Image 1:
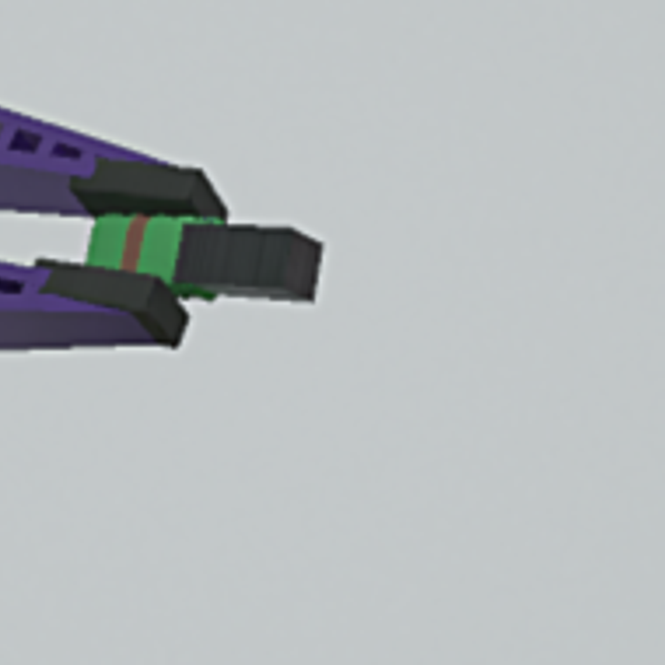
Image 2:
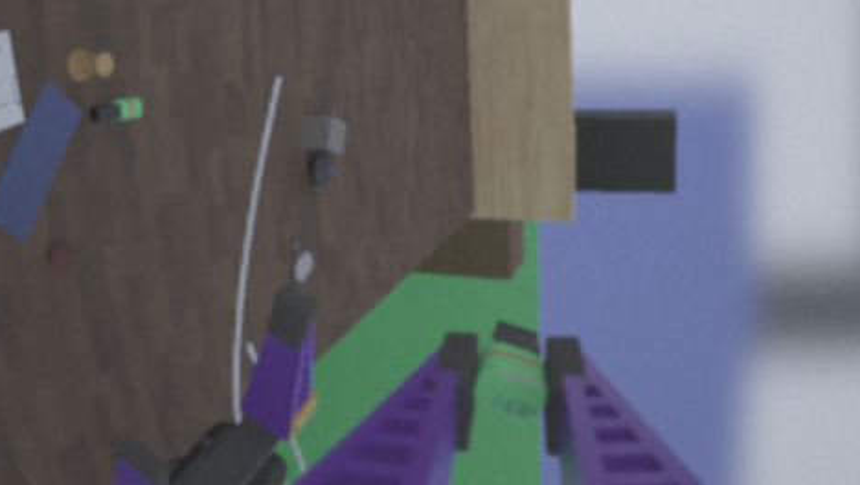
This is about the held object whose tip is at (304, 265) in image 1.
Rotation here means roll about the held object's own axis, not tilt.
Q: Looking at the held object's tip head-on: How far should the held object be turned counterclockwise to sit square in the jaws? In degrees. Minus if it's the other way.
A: -16
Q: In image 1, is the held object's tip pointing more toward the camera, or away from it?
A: Toward
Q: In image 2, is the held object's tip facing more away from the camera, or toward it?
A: Away
